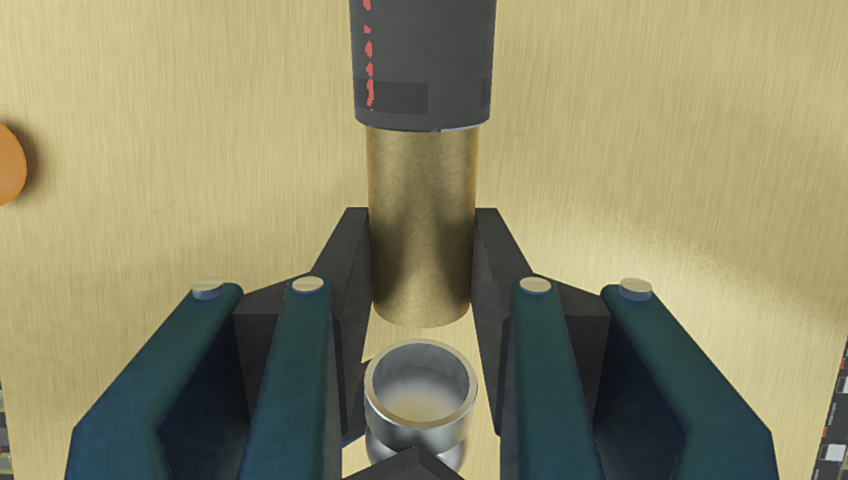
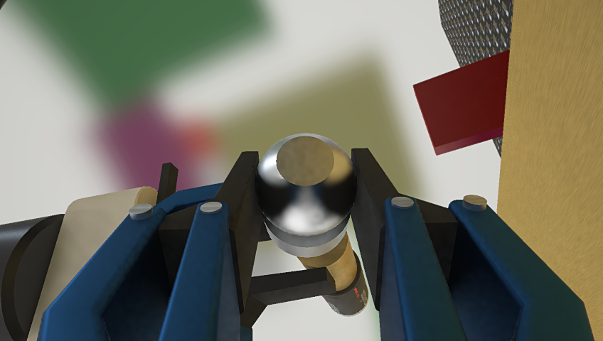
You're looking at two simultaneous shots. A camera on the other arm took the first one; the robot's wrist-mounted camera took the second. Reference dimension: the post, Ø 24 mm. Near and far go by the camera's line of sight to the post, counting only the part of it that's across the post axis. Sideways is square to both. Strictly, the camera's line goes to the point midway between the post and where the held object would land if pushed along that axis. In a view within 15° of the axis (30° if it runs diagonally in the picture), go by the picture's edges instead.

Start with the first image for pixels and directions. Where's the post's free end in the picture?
[421, 300]

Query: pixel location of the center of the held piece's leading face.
[421, 379]

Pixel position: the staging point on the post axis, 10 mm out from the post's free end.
[421, 334]

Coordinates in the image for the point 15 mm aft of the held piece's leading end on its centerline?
[418, 414]

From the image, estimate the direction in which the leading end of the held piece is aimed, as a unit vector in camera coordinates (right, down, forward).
[0.04, -0.81, -0.59]

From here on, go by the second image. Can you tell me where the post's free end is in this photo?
[319, 239]

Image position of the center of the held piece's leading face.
[306, 216]

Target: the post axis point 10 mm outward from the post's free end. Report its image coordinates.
[314, 230]

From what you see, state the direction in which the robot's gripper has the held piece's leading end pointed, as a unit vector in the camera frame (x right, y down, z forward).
[0.03, 0.48, 0.88]

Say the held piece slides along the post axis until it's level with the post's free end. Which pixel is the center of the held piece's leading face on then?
[318, 239]

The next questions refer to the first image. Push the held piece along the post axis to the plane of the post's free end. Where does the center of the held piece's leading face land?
[421, 301]

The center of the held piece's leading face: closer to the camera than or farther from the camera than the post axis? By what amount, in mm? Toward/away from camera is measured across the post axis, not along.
0.5 mm closer

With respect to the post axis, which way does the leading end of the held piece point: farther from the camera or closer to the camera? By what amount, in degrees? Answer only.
10.9° closer

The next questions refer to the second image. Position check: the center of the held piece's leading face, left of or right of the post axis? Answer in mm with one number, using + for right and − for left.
-0.4
